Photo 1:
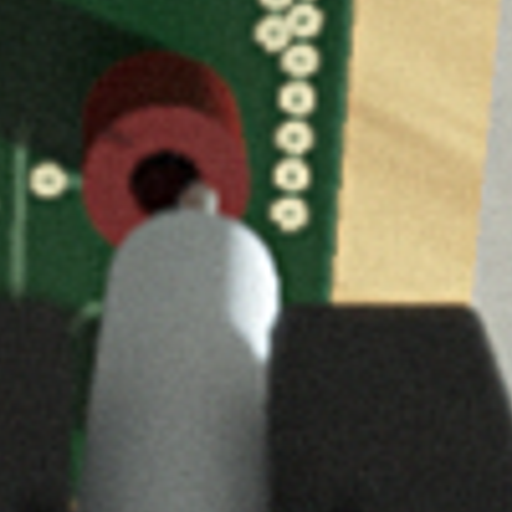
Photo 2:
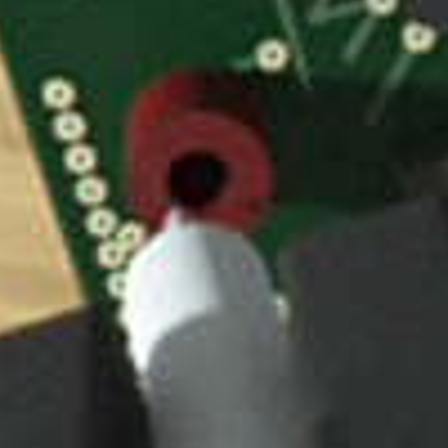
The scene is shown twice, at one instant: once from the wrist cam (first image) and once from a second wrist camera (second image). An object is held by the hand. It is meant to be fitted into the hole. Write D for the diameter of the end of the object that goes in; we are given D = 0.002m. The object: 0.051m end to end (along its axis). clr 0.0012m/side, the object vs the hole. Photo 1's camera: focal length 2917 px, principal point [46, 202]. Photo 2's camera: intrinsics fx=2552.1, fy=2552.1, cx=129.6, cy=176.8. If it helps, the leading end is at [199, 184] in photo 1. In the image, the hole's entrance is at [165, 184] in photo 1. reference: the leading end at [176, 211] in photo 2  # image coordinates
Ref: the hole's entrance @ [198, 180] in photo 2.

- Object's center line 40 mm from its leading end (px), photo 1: [173, 511]
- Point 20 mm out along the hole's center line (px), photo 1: [180, 325]
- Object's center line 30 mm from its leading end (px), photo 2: [223, 389]
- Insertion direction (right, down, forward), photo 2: [0.00, -0.34, 0.94]
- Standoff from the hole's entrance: 2 mm
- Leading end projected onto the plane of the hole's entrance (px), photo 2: [176, 200]
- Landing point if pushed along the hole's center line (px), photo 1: [197, 171]
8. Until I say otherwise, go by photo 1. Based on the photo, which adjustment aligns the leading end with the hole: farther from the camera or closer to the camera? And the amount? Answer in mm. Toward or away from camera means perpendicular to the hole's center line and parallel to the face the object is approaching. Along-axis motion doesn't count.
Farther, 1 mm
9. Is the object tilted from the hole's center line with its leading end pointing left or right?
Right
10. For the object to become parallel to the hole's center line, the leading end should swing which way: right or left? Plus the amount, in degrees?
Left, 4°
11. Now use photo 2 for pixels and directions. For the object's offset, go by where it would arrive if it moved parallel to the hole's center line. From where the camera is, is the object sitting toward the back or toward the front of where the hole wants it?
back
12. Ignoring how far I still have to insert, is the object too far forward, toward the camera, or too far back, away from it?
It's too far back.
